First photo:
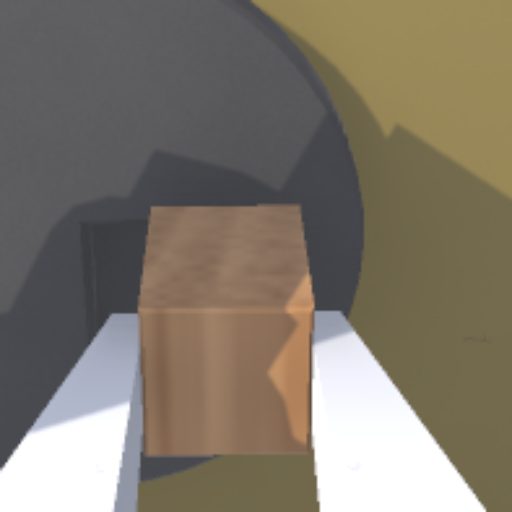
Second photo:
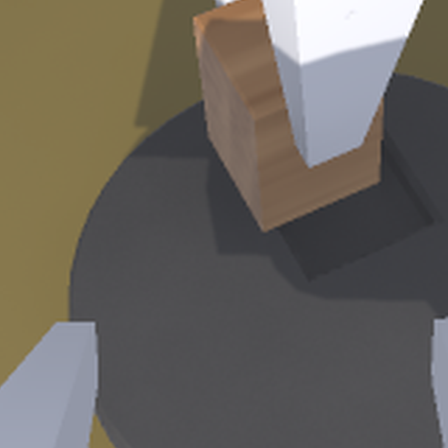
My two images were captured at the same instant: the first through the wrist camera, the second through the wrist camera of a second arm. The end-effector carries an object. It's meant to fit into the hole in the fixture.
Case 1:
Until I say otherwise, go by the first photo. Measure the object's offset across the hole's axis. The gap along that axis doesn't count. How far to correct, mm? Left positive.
9 mm

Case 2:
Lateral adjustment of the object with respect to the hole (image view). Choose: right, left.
Left

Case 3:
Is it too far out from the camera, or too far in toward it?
Too far in toward the camera, 6 mm.
